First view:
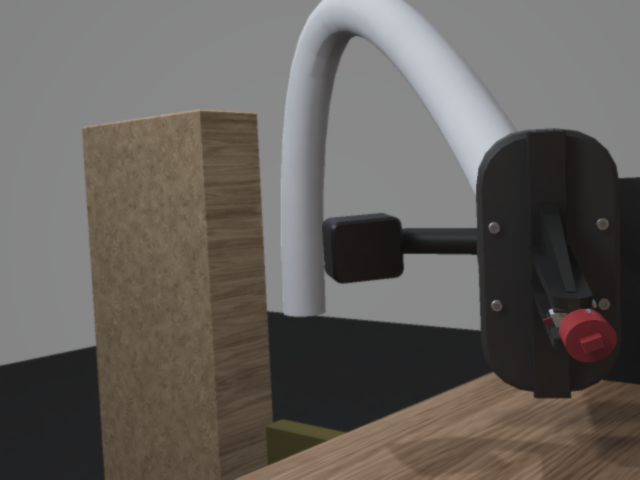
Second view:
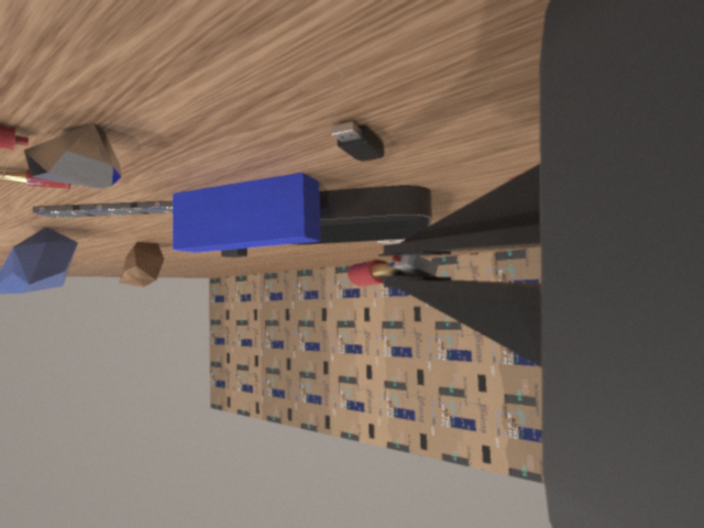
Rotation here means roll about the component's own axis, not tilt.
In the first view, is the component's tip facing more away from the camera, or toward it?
Toward
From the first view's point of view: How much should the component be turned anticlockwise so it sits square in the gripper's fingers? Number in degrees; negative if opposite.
-19.7
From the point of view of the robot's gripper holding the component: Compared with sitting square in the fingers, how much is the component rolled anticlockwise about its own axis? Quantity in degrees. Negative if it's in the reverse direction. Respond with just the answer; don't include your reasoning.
-19.7
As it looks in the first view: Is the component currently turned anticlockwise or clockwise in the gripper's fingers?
Anticlockwise
